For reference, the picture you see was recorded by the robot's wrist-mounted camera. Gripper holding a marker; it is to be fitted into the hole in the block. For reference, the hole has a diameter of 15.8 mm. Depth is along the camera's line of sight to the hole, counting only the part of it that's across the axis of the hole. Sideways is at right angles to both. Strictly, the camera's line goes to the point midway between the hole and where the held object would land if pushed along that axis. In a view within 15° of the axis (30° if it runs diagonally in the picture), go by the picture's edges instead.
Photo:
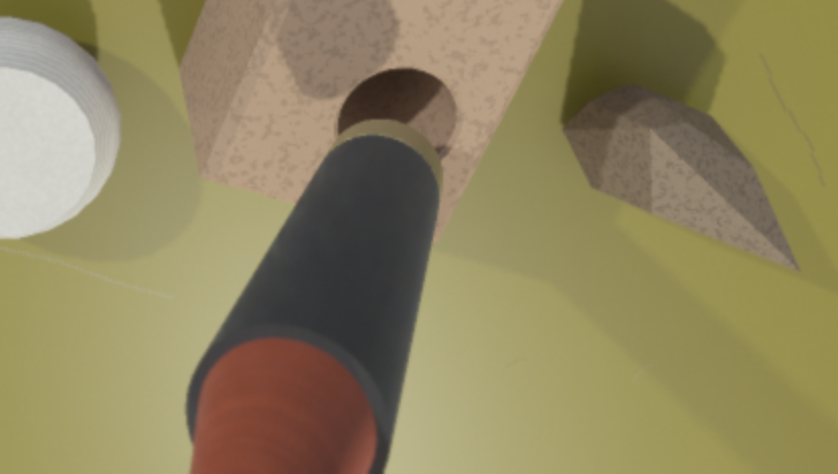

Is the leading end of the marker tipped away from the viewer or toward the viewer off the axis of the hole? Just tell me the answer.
Away
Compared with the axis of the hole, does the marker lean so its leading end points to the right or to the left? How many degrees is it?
11° right
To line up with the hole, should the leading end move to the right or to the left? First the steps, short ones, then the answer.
Leading end at x=383, y=174, hole at x=398, y=123
Gap along the axis ≈ 9.6 mm
Pushed straight in, it lands at x=365, y=135
Its miss has a component of 34.7 px to the left
Scale that way ≈ 7.68 px/mm
Offset = 34.7 / 7.68 = 4.5 mm
Answer: Right
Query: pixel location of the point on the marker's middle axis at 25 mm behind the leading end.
x=360, y=234
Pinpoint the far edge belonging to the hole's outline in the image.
x=420, y=168
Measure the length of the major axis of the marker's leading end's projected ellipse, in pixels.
104
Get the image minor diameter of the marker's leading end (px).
95
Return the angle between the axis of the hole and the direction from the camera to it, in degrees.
33
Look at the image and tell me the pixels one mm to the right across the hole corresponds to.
7.7
